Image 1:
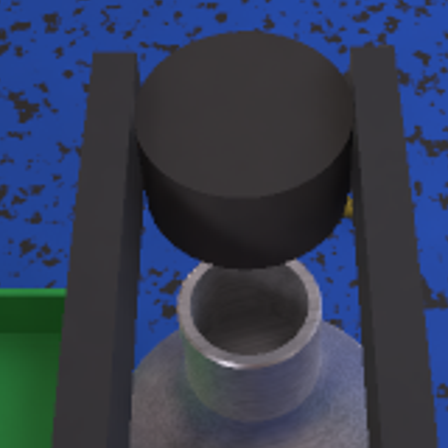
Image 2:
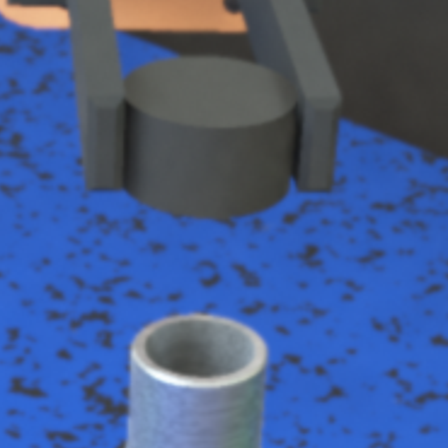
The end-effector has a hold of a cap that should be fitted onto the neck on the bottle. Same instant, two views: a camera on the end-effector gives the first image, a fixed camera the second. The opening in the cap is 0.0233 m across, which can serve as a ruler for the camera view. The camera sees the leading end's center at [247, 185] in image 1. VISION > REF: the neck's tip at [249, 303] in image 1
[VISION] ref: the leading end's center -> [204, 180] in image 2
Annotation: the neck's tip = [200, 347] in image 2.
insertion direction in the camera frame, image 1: [0.01, 0.68, 0.74]

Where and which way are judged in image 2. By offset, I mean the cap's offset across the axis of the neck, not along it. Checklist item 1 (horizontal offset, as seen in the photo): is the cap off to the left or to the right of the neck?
Left

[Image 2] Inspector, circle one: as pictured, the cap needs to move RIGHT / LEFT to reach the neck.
Right
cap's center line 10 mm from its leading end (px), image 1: [245, 136]

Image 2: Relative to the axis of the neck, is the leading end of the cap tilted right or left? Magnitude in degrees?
0 degrees
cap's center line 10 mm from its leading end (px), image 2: [208, 121]
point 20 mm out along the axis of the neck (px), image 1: [244, 227]
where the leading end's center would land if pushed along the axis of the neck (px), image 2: [195, 346]
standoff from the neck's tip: 30.1 mm
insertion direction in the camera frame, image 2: [-0.08, 0.87, 0.48]

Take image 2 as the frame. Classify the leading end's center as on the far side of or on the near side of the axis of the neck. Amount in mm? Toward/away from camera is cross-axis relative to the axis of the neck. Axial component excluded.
0.4 mm to the far side
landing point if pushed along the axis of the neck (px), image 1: [254, 306]
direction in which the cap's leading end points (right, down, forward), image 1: [0.01, 0.68, 0.74]
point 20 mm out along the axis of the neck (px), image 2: [206, 239]
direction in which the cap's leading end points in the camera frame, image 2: [-0.08, 0.87, 0.48]

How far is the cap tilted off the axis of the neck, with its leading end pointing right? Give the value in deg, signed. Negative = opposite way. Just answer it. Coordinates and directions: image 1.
0

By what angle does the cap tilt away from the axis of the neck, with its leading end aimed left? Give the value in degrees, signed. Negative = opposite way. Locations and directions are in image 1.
0
